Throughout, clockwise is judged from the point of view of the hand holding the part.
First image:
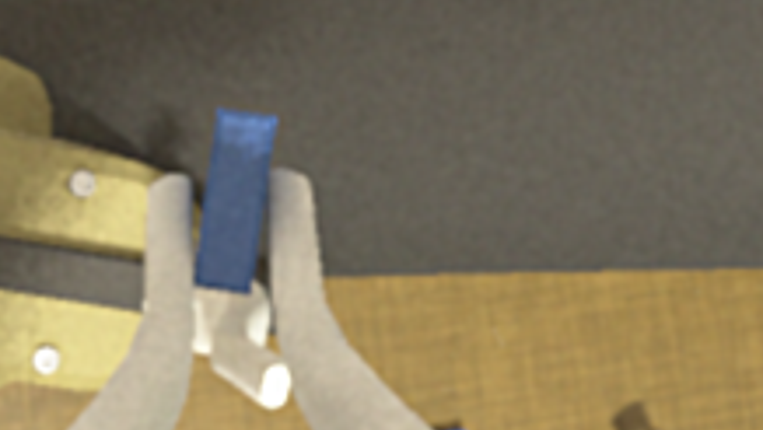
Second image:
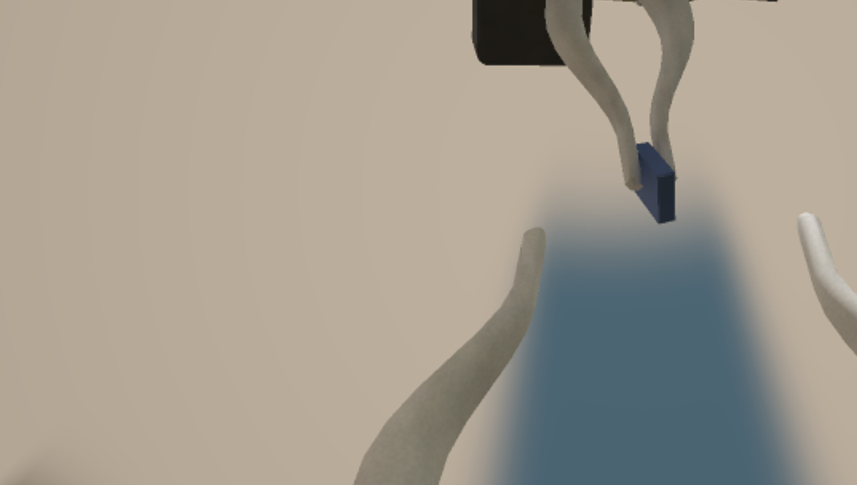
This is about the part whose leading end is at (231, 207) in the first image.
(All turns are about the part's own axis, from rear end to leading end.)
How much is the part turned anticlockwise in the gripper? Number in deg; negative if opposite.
-11
